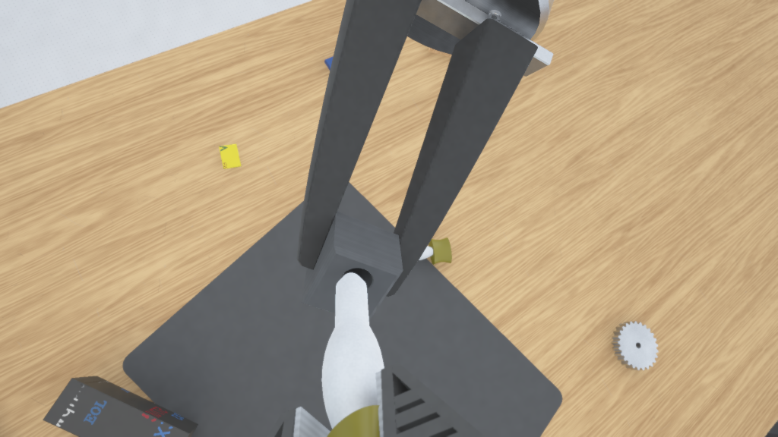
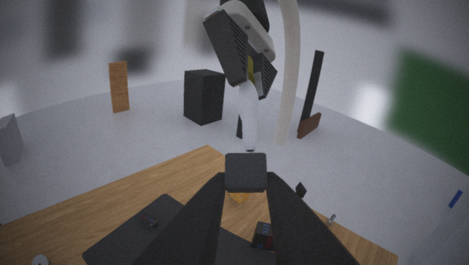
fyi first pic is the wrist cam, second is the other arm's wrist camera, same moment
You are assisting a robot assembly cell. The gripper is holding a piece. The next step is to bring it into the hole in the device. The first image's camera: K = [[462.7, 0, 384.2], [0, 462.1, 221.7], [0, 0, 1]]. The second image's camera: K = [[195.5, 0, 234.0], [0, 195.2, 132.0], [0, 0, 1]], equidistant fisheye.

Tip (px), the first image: [351, 279]
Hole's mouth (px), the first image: [357, 280]
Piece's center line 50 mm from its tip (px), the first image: [354, 413]
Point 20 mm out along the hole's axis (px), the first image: [357, 323]
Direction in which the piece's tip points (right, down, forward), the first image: [-0.08, -0.55, 0.83]
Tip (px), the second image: [250, 150]
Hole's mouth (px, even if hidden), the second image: [245, 156]
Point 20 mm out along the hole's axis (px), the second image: [245, 129]
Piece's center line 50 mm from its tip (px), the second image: [247, 89]
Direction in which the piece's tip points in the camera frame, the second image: [0.01, 0.92, -0.39]
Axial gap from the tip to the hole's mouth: 3 mm
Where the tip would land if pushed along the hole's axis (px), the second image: [250, 155]
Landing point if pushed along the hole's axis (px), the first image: [351, 273]
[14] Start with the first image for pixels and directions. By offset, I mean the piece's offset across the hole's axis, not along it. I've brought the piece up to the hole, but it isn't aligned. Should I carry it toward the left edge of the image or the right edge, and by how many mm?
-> The right edge, 2 mm
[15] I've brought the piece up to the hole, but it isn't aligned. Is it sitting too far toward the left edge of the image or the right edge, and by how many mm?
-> The left edge, 2 mm
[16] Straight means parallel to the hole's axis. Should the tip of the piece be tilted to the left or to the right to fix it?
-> The tip should be tilted to the right.
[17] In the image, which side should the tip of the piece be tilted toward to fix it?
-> Right
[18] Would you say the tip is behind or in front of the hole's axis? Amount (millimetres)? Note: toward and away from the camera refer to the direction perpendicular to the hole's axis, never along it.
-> In front, 3 mm
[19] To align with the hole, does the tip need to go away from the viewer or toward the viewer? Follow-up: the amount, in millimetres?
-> Away, 3 mm
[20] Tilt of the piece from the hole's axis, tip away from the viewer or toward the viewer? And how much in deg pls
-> Away, 1°
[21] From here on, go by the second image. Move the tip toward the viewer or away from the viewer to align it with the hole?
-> Away
